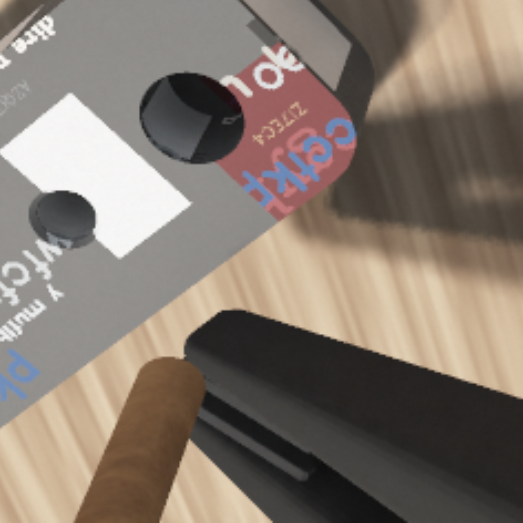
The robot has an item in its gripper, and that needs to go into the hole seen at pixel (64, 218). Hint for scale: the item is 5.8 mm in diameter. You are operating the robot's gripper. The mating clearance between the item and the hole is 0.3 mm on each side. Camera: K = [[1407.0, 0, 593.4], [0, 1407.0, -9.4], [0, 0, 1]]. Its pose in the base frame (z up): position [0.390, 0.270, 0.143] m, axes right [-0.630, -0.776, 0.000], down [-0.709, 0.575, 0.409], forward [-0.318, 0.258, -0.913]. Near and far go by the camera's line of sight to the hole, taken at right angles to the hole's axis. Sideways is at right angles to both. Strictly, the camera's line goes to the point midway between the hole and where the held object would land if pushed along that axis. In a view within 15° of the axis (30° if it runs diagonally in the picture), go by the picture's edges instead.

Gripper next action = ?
Tilt the item's tail end 2° further from the camera, pivoting on its tip. Shift the item 15.9 mm to the left and 15.9 mm further from the camera. Then guide it straight in.
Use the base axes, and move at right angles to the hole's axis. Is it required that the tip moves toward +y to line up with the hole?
Yes
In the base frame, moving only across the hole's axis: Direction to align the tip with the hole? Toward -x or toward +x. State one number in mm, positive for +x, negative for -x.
+9.0
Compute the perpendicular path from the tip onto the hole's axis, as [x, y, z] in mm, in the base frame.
[9.0, 20.6, 0.0]
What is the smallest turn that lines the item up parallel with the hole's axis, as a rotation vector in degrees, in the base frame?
[-2, 0, 0]
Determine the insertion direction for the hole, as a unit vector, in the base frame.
[0.00, 0.00, -1.00]
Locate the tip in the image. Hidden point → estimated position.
(172, 380)
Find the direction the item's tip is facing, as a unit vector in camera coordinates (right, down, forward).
[-0.03, -0.38, 0.92]
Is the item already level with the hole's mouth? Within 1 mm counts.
No
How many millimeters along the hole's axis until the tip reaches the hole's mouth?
33.7 mm
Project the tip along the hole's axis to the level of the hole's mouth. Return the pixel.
(259, 171)
